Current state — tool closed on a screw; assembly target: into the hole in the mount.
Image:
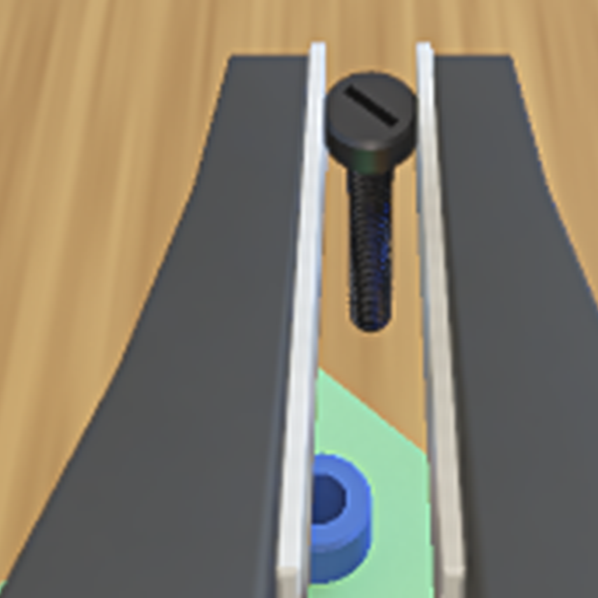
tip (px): (370, 314)
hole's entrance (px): (319, 498)
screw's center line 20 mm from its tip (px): (370, 139)
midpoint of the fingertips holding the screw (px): (370, 102)
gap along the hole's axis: 0.0249 m
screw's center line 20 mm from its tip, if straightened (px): (370, 111)
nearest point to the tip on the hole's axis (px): (312, 302)
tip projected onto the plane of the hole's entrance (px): (370, 511)

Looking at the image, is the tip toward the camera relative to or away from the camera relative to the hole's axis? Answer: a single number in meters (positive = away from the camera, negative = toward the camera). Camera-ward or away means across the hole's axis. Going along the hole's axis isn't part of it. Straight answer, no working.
-0.0011

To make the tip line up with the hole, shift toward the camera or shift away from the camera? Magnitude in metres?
away, 0.0011 m

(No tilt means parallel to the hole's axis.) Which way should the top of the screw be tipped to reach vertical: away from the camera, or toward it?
away

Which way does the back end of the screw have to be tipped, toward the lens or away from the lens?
Away from the lens
